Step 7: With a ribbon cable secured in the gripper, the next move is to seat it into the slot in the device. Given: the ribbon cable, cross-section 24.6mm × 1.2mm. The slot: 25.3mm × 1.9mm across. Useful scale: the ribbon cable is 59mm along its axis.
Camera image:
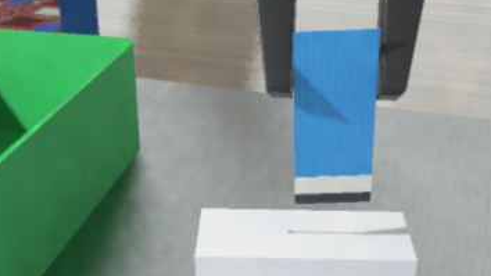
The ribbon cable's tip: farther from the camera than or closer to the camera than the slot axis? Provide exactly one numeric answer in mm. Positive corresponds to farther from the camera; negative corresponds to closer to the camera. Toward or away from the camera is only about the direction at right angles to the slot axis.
-8.1

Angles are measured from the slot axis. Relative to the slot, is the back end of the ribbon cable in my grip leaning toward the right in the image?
No

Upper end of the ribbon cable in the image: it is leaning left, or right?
left

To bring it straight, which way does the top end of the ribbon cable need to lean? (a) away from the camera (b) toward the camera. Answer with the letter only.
a

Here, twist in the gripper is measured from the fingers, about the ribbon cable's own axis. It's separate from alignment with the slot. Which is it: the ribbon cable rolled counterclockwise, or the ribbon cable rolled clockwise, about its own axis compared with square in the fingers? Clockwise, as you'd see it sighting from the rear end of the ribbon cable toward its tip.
Counterclockwise
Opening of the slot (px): (325, 231)
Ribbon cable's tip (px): (332, 201)
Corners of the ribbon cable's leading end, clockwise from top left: (294, 202), (369, 199), (370, 201), (294, 204)
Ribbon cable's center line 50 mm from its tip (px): (335, 59)
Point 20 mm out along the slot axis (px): (329, 179)
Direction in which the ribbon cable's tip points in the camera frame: [0.05, 0.81, 0.59]
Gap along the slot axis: 15.9 mm
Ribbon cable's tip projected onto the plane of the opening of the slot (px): (329, 243)
